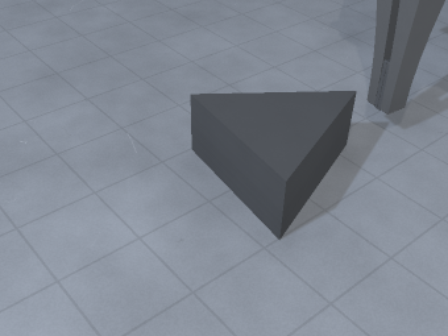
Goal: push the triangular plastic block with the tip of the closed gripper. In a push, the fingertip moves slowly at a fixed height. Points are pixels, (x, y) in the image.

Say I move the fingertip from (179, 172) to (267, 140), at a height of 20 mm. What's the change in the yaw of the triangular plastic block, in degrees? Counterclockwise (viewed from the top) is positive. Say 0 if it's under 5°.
0
